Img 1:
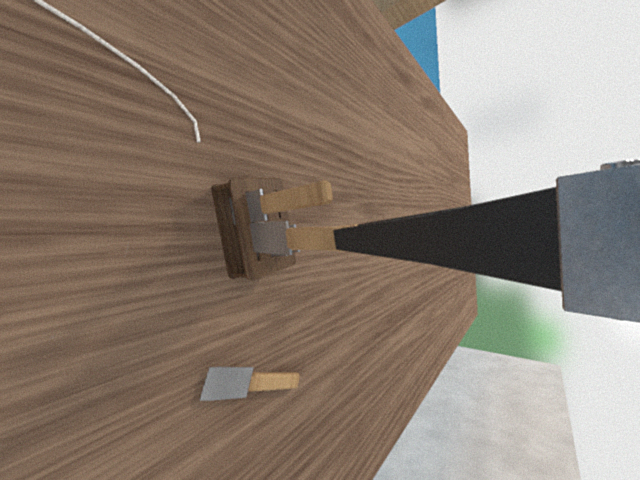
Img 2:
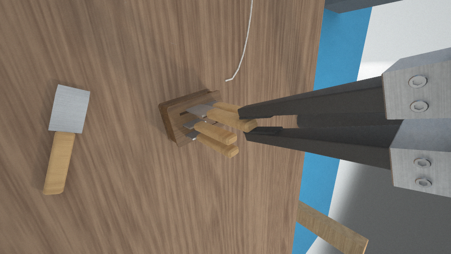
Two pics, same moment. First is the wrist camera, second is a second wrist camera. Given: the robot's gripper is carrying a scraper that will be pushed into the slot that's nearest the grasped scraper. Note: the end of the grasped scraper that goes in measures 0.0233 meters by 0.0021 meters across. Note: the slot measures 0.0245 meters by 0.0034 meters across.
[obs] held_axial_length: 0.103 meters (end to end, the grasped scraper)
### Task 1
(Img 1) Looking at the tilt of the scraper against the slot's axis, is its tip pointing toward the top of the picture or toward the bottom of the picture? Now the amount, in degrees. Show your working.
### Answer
Tip at [252, 237]
50 mm back along its center line: [297, 238]
If it were straight, that would be at [298, 233]
The difference has a component of 4.3 px toward the bottom of the picture
At about 1.52 px/mm, that's 4.3 / 1.52 = 2.8 mm
Its tail end leans asin(2.8 / 50) = 3° that way, so its tip points toward the top of the picture
Final answer: up, 3 deg
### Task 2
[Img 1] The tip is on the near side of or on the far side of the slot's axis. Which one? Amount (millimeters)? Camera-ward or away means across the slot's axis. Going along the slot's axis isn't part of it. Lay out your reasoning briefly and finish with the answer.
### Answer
Img 1: tip at [252, 237], slot at [256, 245]
Img 2: tip at [193, 107], slot at [188, 111]
Let g be the gap along the axis, d the offset away from img 1's camera, and s the offset downward in img 1
s ≈ -6.7 mm
In img 1 it looks -3.1 mm out along the axis: 0.61 g + 0.8 d + 0.02 s = -3.1
In img 2 it looks -7.0 mm across the axis (down is positive): 0.88 d + 0.48 s = -7.0
Solving: g = 0.8 mm, d = -4.3 mm
Final answer: near side, 4.3 mm
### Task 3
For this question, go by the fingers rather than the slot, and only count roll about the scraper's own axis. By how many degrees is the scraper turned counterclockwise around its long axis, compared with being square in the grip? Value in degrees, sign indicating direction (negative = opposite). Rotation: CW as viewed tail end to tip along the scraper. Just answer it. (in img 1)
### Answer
-1
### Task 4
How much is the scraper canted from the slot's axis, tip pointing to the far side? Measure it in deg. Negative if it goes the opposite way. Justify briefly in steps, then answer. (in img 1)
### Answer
If it were straight, the scraper would be seen about 36° from end-on
It's seen about 36° from end-on
Its tail end leans 36 - 36 = 0°
Final answer: 0
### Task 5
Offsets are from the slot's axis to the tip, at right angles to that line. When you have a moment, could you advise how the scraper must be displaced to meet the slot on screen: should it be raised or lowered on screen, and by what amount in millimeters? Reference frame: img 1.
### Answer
Lowered, 6.7 mm
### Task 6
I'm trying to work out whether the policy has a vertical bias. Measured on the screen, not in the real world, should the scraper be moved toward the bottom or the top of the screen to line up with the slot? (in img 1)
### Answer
Bottom
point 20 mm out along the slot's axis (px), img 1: [273, 244]
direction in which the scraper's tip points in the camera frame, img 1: [-0.77, -0.02, 0.64]
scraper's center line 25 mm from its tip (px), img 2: [203, 110]
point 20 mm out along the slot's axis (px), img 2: [197, 114]
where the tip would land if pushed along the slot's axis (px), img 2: [193, 107]
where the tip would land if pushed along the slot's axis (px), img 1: [251, 237]
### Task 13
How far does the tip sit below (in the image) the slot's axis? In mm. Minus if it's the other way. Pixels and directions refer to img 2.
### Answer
-6.9
